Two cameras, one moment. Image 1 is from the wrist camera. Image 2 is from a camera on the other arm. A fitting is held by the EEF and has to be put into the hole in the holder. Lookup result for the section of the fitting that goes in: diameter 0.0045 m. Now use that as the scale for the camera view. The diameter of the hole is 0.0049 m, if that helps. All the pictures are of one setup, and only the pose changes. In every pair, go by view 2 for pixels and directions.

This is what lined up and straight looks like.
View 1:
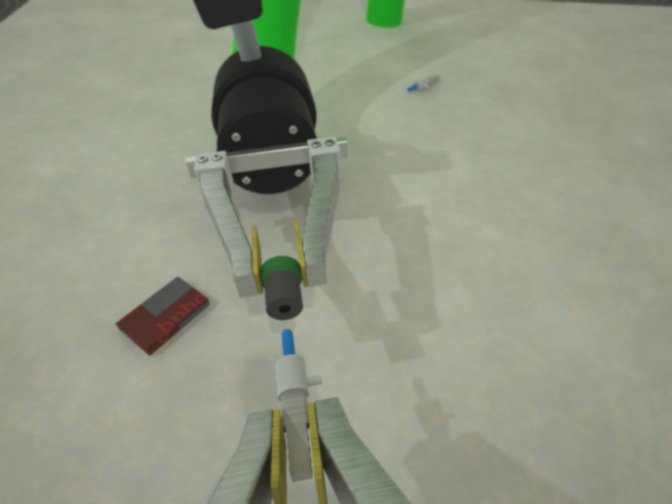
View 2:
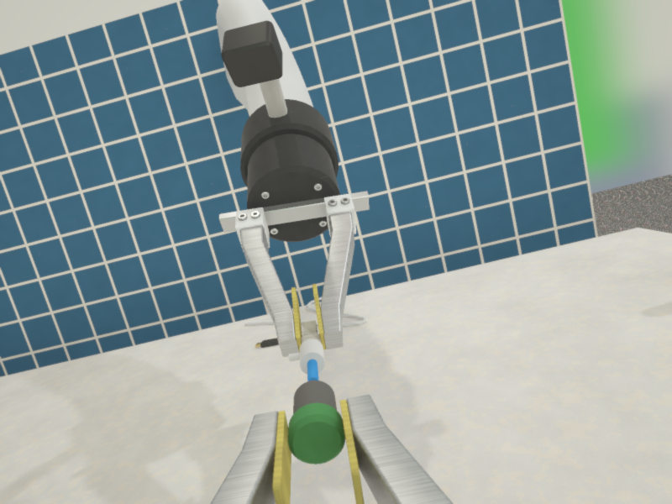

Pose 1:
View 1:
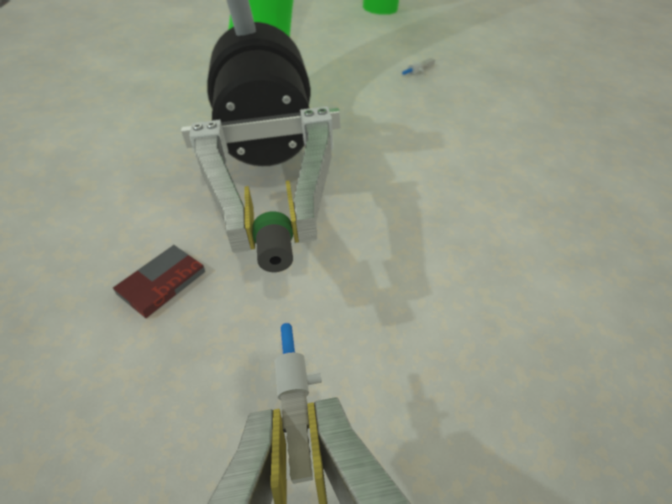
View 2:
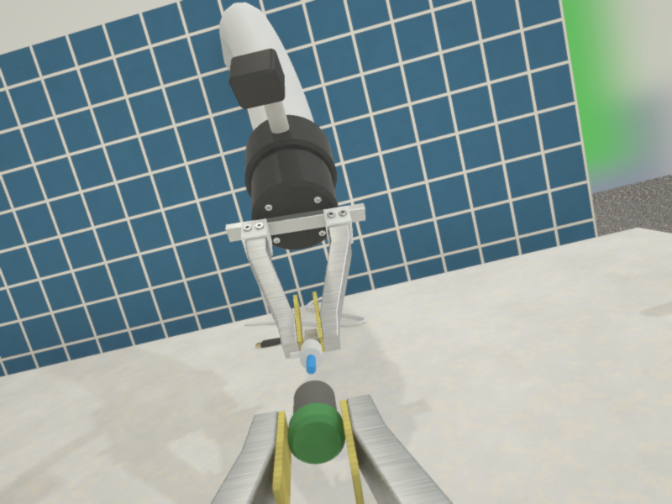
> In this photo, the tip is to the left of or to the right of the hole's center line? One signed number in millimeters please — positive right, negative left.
-0.7
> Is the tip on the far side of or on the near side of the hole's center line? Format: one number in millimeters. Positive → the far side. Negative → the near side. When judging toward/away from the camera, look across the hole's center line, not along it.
+5.7
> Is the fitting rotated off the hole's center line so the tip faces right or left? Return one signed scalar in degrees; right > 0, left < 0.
-1
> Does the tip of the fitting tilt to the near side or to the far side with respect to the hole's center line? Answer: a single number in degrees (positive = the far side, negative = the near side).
-8
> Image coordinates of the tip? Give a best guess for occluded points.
(311, 370)

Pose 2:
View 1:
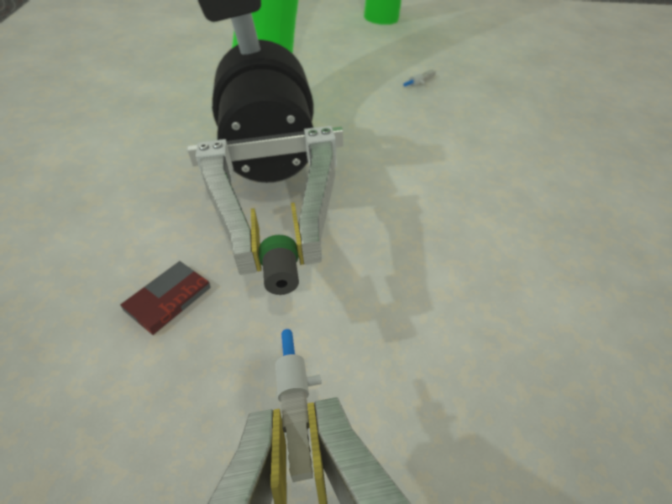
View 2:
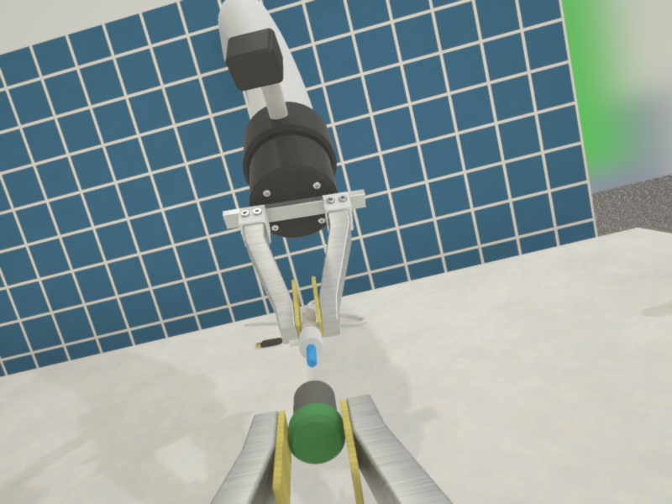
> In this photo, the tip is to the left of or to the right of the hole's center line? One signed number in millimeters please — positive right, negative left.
-0.1
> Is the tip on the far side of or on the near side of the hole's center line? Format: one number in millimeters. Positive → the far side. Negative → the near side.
-0.1
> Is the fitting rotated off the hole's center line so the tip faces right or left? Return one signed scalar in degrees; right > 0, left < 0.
0
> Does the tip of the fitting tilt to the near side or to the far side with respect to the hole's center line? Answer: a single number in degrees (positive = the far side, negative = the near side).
0
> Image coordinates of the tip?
(312, 363)
